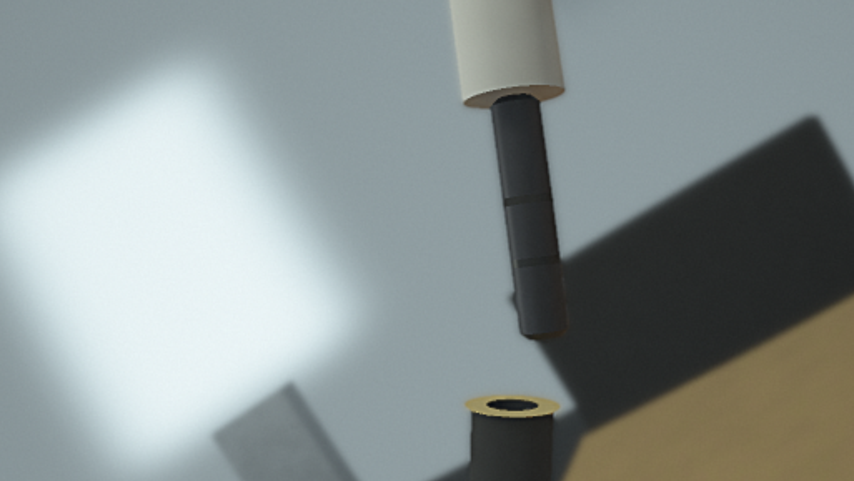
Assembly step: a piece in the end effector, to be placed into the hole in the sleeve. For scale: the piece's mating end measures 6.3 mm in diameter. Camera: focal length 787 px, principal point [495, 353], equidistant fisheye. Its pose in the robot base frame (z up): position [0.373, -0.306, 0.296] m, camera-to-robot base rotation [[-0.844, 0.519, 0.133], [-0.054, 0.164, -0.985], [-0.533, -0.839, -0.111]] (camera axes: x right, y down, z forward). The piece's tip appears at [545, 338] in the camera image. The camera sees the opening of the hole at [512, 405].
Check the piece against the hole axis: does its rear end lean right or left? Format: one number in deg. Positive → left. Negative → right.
+9
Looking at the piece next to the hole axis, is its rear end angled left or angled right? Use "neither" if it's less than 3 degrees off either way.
left
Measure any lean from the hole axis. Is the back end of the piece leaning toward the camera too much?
No
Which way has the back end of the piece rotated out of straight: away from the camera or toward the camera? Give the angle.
Away from the camera, 2°
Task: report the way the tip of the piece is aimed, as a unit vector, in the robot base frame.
[0.42, 0.04, -0.91]
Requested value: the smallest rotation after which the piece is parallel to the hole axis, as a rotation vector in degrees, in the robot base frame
[-2, -9, -1]
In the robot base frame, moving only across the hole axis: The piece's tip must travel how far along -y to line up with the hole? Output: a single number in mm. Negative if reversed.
-0.5
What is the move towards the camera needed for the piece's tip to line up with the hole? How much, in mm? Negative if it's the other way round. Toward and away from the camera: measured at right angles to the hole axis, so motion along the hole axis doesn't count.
+0.5
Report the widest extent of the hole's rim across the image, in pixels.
52 px
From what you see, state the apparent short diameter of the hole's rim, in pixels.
12 px
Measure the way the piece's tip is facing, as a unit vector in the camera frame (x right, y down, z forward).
[0.13, 0.98, 0.12]
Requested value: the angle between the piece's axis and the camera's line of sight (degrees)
84 degrees
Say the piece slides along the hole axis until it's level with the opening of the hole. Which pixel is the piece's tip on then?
[543, 405]
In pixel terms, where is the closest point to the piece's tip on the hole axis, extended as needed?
[514, 337]
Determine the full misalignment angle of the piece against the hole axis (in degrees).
9 degrees
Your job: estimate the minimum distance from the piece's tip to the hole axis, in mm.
3.9 mm
